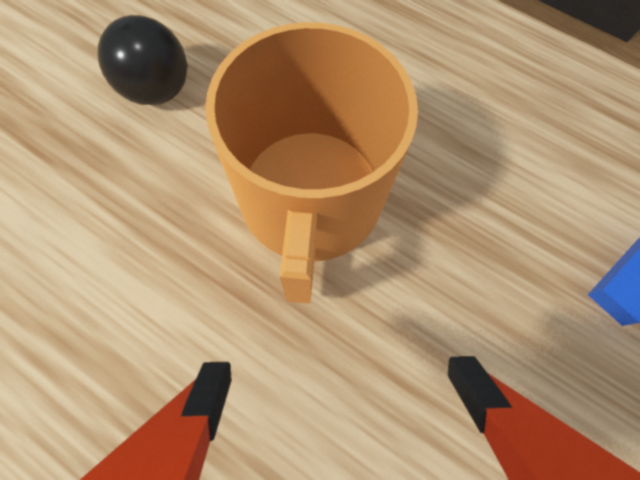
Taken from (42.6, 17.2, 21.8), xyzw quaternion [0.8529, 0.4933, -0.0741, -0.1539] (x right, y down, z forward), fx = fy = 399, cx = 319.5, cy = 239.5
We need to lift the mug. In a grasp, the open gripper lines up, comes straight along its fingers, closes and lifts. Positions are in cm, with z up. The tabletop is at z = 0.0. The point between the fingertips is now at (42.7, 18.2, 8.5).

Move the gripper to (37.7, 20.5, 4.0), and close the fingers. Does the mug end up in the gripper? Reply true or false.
true
